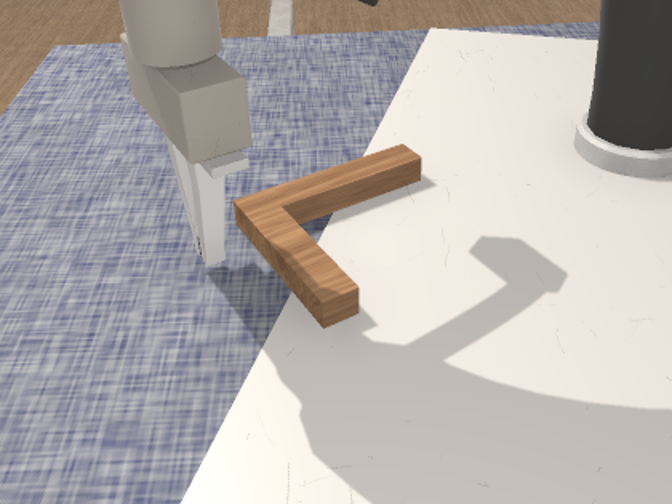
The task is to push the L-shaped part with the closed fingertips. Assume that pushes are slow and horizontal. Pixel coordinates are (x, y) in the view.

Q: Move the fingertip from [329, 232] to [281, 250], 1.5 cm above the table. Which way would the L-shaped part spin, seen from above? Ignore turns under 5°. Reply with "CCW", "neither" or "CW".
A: CW

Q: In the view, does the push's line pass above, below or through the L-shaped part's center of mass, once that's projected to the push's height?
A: Below it

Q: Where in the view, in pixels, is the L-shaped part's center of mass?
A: [319, 217]
